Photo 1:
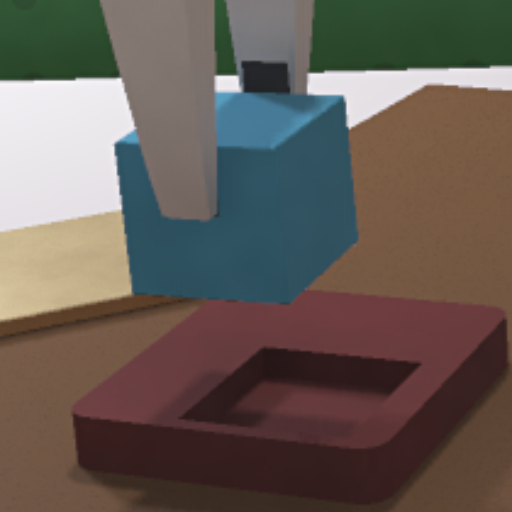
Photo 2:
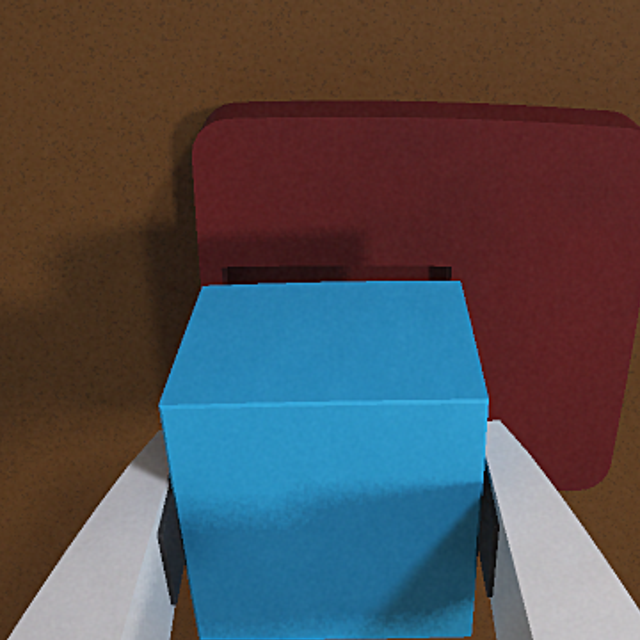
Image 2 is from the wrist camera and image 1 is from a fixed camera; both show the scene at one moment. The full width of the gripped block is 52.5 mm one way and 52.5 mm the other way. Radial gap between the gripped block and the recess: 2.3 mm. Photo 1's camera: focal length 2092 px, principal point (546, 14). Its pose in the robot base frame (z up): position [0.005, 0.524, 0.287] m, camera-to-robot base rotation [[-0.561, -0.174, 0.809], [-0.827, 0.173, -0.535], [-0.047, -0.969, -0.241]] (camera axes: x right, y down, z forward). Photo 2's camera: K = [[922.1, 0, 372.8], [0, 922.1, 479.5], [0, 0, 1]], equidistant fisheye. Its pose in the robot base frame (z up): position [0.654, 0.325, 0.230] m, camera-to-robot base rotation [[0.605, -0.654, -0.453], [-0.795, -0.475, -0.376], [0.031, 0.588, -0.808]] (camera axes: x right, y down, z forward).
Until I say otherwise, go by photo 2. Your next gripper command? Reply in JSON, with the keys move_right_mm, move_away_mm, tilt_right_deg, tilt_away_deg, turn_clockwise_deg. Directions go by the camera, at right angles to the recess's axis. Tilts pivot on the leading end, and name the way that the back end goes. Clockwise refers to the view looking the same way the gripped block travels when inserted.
{"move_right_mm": 0.4, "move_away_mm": 15.5, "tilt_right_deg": 1, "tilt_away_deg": 1, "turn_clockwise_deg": 2}
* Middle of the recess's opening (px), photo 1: (303, 390)
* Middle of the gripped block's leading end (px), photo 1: (248, 267)
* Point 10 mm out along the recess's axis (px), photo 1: (300, 360)
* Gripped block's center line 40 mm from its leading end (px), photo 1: (235, 145)
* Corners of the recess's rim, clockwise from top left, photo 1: (177, 419), (263, 346), (422, 362), (347, 438)
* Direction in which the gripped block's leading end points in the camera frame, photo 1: [0.07, 0.96, 0.25]
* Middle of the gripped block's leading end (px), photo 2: (334, 392)
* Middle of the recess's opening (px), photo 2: (337, 366)
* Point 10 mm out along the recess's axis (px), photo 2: (336, 385)
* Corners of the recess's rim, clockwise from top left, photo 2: (221, 267), (451, 266), (439, 455), (235, 456)
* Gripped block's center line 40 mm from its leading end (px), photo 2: (329, 503)
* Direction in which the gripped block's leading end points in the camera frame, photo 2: [-0.01, -0.58, 0.82]
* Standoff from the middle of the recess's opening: 39.8 mm
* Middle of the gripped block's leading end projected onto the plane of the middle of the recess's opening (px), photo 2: (335, 313)
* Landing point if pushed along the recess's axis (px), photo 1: (258, 385)

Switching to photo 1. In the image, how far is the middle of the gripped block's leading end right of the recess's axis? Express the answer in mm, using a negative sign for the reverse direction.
-13.7

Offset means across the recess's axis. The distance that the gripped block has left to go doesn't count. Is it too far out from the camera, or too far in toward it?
Too far out from the camera, 7.1 mm.
